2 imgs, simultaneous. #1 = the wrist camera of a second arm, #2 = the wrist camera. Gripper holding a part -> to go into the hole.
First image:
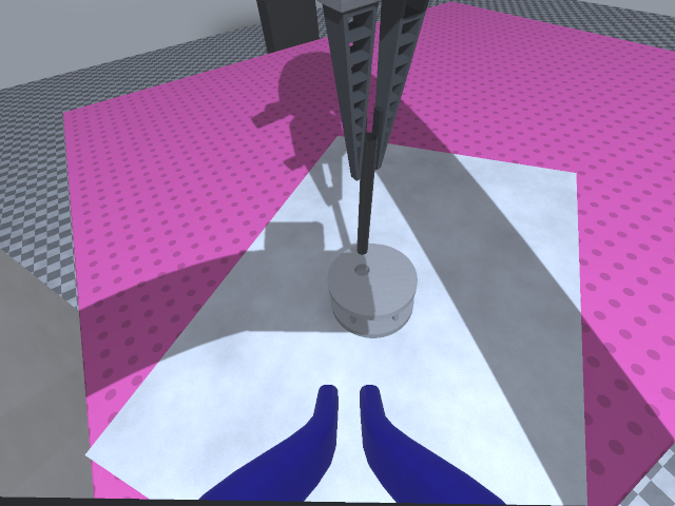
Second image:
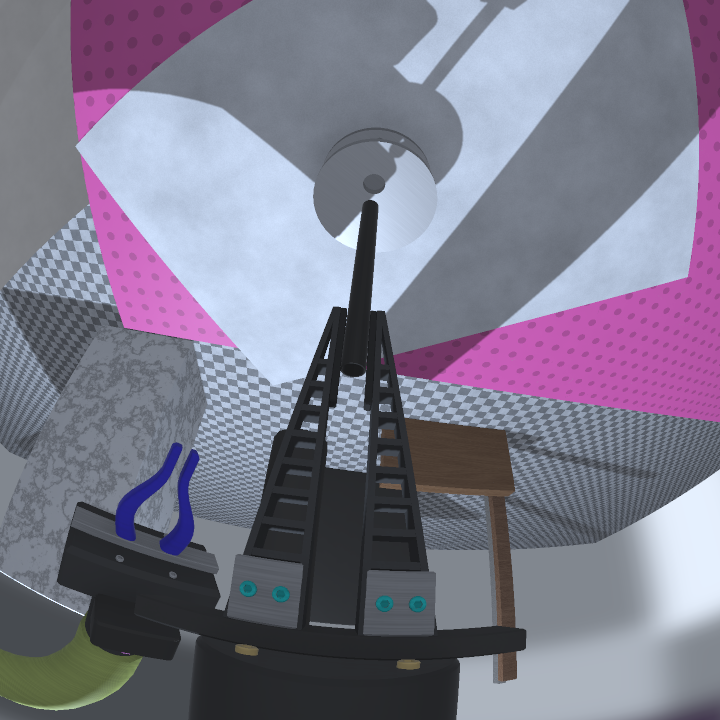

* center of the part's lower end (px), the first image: (362, 250)
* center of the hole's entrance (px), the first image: (362, 269)
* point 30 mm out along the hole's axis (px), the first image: (361, 246)
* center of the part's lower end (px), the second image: (370, 206)
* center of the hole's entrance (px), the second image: (374, 184)
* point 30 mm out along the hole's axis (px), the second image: (372, 204)
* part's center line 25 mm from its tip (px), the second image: (367, 233)
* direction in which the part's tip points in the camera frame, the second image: [0.08, -0.80, 0.60]
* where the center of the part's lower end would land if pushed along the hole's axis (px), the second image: (372, 187)
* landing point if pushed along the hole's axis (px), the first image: (362, 272)
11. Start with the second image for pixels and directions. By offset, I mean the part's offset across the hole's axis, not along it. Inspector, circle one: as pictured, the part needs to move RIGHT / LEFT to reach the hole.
Right
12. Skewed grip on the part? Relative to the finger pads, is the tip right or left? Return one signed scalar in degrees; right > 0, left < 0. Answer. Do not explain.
1
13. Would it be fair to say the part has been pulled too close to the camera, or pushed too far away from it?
pushed
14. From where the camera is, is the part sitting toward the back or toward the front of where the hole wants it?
back
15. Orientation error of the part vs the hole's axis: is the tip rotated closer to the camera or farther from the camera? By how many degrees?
6° closer
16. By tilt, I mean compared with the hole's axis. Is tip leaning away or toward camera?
toward
